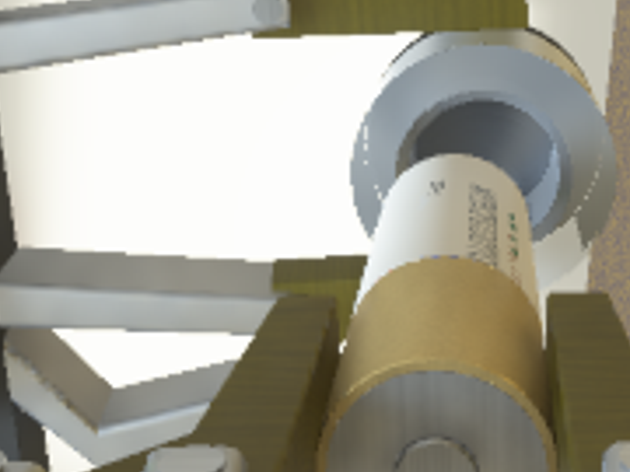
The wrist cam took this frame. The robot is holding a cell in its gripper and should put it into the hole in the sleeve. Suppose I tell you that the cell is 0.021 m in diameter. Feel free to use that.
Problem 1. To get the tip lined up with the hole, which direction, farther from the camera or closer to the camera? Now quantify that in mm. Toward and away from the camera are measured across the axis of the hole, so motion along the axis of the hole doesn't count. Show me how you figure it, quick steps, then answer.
Tip at [454, 225], hole at [483, 178]
Gap along the axis ≈ 10.8 mm
Pushed straight in, it lands at [456, 203]
Its miss has a component of 26.6 px farther from the camera
Scale that way ≈ 6.42 px/mm
Offset = 26.6 / 6.42 = 4.1 mm
Final answer: 4.1 mm closer
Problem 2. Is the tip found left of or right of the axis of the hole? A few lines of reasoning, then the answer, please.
Tip at [454, 225], hole at [483, 178]
Gap along the axis ≈ 10.8 mm
Pushed straight in, it lands at [456, 203]
Its miss has a component of 25.8 px left
Scale that way ≈ 6.68 px/mm
Offset = 25.8 / 6.68 = 3.9 mm
Final answer: left
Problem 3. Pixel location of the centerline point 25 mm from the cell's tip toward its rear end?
[450, 287]
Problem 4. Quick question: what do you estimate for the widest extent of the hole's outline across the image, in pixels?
154
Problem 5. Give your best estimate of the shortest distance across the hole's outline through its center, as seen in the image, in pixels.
147
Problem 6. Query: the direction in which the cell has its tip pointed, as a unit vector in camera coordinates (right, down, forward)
[0.02, -0.31, 0.95]
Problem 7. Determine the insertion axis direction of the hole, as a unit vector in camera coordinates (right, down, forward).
[0.02, -0.31, 0.95]
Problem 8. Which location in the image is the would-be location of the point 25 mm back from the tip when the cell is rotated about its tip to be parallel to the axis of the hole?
[450, 287]
